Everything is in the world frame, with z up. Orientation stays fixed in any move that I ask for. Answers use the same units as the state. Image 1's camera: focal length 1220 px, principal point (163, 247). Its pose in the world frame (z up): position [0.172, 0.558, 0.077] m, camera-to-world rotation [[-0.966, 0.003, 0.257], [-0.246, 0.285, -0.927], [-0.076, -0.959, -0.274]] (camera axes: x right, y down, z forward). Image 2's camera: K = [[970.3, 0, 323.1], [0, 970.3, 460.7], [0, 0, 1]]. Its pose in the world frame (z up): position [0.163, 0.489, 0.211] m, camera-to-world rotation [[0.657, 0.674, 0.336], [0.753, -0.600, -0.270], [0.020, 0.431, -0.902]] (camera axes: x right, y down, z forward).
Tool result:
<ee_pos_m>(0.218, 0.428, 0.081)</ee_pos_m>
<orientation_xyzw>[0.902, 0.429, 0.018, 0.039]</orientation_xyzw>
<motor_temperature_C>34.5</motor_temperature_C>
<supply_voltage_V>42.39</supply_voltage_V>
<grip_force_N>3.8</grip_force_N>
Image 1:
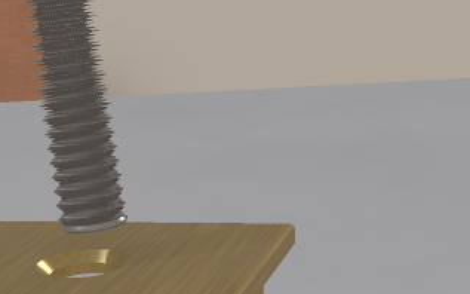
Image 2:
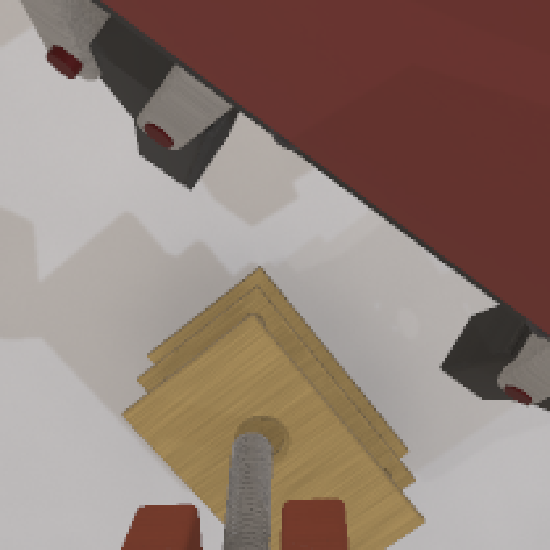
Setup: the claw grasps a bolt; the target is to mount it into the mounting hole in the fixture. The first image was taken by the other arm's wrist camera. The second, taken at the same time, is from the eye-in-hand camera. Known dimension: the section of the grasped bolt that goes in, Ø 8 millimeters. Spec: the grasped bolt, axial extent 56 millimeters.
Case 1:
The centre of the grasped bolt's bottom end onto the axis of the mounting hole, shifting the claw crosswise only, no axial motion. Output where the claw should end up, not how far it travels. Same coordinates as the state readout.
(0.219, 0.429, 0.081)
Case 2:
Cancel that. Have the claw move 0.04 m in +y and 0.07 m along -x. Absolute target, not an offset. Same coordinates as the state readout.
(0.148, 0.468, 0.081)
